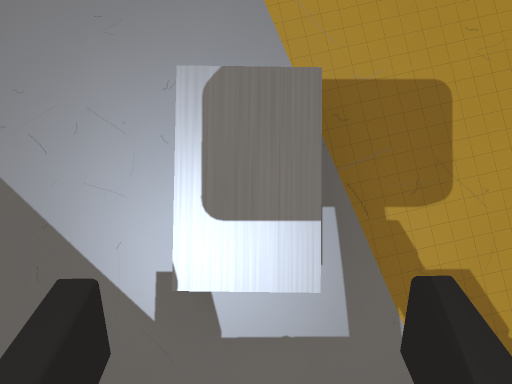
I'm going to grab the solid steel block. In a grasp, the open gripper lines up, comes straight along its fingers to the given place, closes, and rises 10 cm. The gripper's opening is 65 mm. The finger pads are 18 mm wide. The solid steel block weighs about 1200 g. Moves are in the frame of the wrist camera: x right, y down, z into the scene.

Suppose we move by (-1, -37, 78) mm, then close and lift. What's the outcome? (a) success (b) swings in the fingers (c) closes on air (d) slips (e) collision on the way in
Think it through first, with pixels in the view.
Open fingertips: (170, 168) and (334, 167)
Their height above the table: 12 mm
Way in: clear.
The fingers overlap it by 40 mm from their tips.
Width at the pads: 47 mm
Once gripped, the pads press on it head-on.
Weight: about 1200 g
Center of mass: (248, 182)
The pads can hold that.
Answer: a

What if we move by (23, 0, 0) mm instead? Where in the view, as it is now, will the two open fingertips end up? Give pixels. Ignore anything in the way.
(212, 318) and (511, 315)

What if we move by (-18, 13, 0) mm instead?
(22, 380) and (322, 377)
